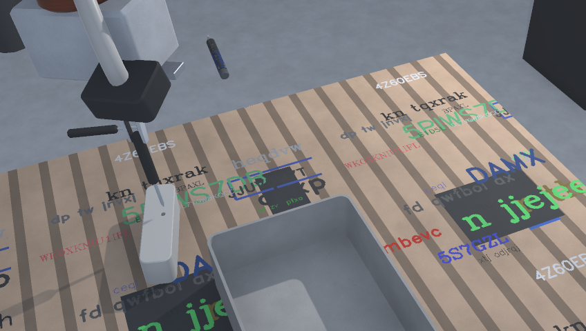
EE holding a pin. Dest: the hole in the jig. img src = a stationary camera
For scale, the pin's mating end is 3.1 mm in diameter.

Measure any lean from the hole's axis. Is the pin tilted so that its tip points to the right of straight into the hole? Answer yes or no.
yes
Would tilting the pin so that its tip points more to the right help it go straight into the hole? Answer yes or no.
no
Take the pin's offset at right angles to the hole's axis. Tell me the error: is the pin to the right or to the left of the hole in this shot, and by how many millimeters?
To the right, 2 millimeters
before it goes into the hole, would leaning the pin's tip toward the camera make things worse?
yes
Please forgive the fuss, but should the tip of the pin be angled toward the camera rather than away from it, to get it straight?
No
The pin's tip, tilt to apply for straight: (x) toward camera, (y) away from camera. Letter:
y
